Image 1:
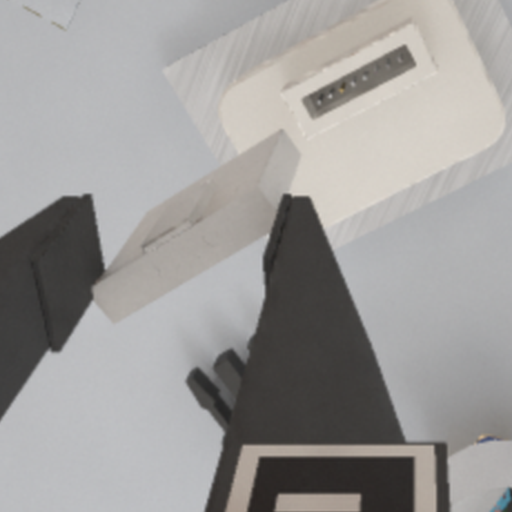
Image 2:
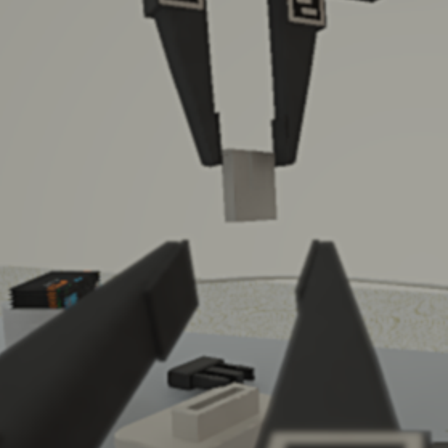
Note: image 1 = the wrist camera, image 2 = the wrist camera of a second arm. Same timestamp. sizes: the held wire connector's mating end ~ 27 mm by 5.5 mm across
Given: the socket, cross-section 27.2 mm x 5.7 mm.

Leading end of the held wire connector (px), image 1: [223, 184]
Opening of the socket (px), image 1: [358, 82]
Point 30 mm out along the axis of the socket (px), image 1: [350, 110]
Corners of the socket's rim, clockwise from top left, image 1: [300, 98], [405, 43], [417, 66], [312, 120]
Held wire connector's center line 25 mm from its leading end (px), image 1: [186, 252]
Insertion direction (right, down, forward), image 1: [0.00, -0.35, 0.94]
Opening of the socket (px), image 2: [217, 398]
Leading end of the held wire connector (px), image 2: [252, 221]
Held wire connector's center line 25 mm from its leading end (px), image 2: [248, 155]
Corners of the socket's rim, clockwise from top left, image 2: [185, 408], [235, 386], [246, 388], [196, 410]
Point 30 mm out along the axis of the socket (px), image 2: [214, 322]
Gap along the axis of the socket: 6.72 cm
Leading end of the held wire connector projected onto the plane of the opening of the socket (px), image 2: [256, 386]
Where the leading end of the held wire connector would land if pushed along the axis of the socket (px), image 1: [281, 100]
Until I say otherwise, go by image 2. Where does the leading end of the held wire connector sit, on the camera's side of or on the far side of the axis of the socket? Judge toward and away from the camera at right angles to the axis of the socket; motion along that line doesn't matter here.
Far side
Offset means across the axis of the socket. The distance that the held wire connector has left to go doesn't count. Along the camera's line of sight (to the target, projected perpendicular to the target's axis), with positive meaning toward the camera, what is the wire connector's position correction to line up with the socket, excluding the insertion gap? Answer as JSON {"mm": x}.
{"mm": 10.2}
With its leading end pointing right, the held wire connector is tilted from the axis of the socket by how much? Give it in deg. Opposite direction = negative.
1.3
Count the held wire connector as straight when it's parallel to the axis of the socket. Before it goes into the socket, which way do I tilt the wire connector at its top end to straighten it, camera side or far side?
Camera side
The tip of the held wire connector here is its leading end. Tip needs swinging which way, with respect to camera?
Away from the camera.
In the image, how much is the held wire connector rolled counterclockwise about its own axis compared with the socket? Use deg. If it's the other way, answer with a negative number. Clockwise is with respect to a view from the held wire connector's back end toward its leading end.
4.4
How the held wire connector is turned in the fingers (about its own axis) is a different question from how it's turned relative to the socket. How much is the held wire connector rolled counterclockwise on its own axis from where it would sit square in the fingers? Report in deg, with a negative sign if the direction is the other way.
31.8
